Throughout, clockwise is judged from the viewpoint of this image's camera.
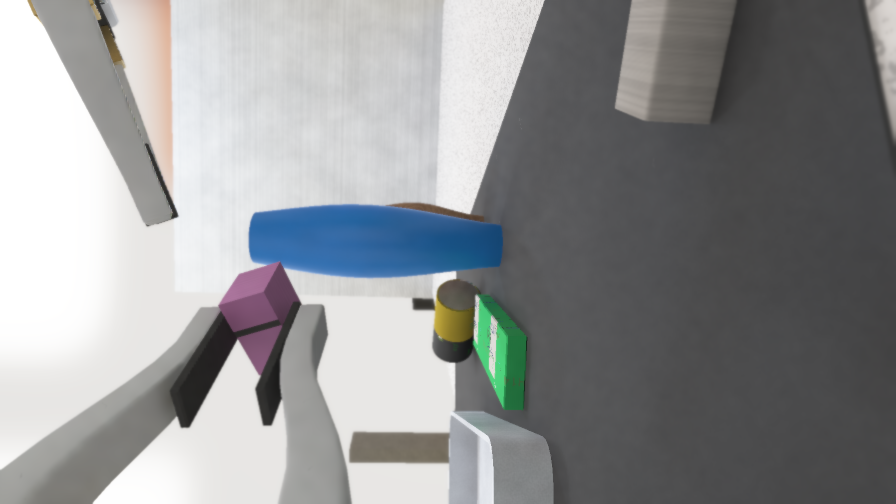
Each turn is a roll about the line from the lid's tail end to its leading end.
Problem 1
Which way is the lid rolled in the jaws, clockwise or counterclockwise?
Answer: Counterclockwise
